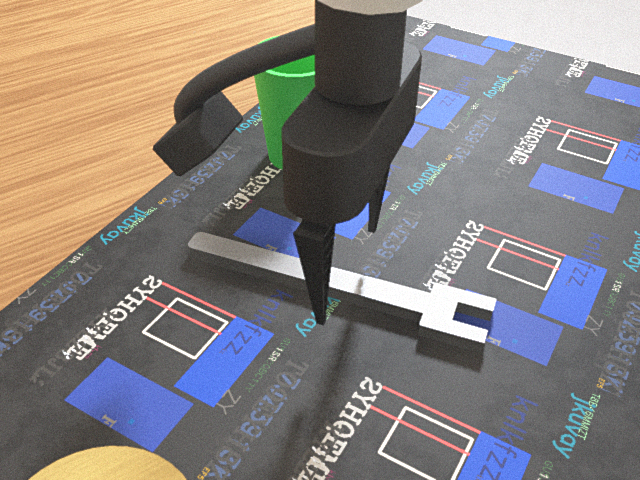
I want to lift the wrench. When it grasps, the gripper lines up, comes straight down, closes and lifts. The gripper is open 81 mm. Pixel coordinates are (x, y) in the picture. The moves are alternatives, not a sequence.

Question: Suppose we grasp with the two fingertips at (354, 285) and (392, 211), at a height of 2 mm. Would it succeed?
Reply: No

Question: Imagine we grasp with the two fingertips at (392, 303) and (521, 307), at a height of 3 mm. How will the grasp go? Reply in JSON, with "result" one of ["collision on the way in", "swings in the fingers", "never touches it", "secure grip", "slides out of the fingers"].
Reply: {"result": "collision on the way in"}

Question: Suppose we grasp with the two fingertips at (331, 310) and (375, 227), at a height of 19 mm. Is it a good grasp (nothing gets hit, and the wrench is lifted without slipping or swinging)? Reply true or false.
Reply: false
